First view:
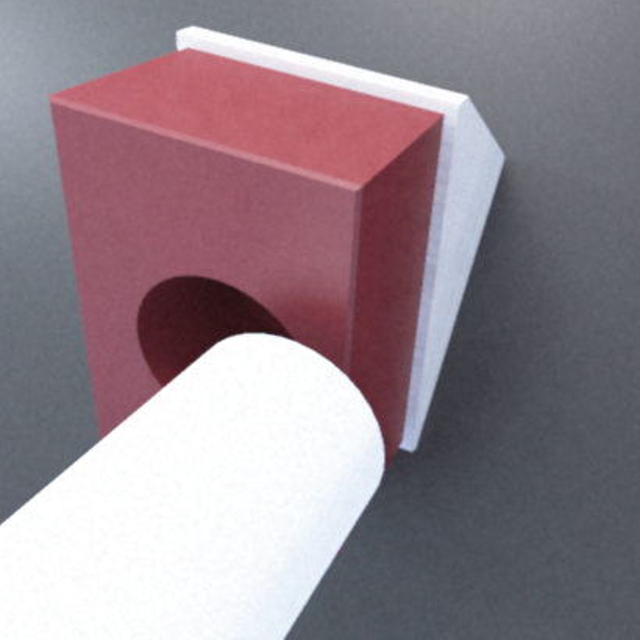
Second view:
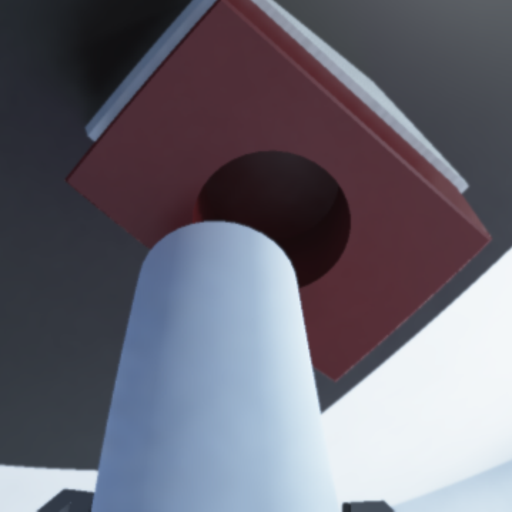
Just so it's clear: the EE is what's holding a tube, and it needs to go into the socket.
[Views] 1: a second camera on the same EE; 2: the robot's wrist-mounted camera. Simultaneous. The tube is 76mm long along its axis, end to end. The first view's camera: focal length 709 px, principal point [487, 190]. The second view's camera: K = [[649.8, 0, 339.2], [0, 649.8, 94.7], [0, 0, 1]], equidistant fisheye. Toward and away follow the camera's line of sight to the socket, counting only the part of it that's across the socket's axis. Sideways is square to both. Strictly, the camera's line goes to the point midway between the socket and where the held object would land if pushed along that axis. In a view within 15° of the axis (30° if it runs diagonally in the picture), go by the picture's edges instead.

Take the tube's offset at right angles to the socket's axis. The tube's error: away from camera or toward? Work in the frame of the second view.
Away from the camera.
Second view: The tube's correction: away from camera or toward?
Toward the camera.
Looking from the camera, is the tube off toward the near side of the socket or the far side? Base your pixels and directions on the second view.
Far side
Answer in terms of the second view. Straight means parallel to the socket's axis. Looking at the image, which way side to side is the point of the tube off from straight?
Left
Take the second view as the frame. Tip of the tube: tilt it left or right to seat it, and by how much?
Right by 3°
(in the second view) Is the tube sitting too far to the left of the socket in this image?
Yes
